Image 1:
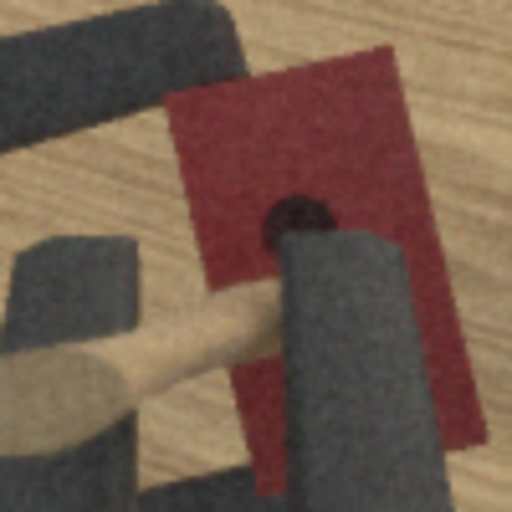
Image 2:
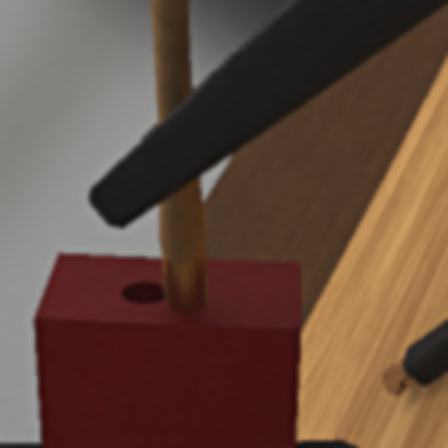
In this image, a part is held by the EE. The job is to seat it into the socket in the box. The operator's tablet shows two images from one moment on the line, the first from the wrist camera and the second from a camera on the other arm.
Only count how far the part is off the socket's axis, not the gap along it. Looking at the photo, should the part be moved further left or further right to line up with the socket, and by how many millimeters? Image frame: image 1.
Further right, 1.2 mm
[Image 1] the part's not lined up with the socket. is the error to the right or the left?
to the left
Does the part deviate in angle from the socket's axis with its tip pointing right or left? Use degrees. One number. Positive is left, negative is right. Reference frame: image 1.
-11
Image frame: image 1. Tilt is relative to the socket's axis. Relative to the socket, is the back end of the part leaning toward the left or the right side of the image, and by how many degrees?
Toward the left side, 11 degrees
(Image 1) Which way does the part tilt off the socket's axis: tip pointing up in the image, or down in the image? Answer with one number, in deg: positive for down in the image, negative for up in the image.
0
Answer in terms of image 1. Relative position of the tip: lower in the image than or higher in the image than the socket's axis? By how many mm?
lower, 4.9 mm
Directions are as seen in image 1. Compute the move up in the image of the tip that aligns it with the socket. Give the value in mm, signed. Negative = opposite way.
4.9
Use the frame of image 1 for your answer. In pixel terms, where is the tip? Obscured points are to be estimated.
(279, 310)
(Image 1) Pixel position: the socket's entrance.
(299, 233)
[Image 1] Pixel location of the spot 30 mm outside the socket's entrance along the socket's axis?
(284, 264)
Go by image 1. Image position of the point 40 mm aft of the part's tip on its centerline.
(89, 382)
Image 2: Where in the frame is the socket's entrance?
(145, 292)
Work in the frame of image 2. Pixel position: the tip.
(187, 300)
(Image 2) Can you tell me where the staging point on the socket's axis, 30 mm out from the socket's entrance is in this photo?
(143, 10)
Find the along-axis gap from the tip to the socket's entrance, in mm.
0.5 mm
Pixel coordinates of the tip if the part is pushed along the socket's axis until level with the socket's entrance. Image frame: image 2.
(187, 305)
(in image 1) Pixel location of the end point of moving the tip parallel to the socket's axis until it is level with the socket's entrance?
(279, 309)
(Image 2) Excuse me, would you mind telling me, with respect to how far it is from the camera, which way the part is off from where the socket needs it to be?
Too near the camera
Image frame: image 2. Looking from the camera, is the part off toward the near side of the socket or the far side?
Near side
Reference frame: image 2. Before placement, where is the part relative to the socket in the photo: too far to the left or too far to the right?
It's too far to the right.
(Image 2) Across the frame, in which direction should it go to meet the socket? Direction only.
left
